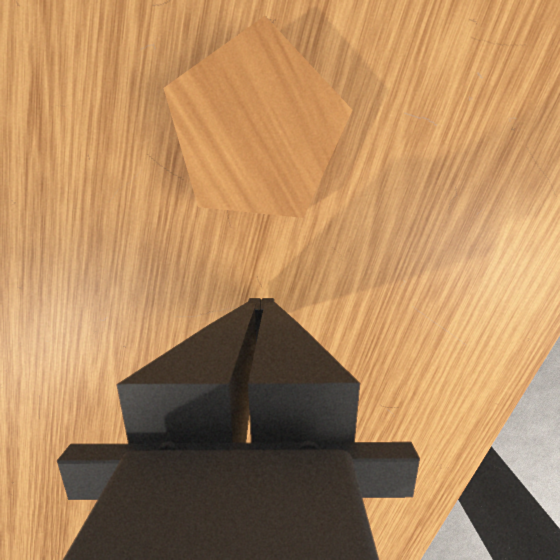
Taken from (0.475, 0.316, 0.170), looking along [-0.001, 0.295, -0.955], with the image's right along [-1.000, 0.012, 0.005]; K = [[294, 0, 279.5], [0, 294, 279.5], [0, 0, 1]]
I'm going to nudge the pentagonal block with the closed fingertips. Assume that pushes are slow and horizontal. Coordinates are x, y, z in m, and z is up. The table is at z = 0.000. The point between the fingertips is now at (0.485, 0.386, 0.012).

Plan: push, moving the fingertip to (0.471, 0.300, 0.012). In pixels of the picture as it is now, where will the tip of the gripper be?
(285, 155)

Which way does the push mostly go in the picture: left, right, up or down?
up

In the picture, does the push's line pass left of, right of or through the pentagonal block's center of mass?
Right of it

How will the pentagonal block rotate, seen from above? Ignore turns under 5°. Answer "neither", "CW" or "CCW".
CCW

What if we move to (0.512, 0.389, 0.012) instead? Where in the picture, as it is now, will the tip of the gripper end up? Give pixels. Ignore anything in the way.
(216, 319)
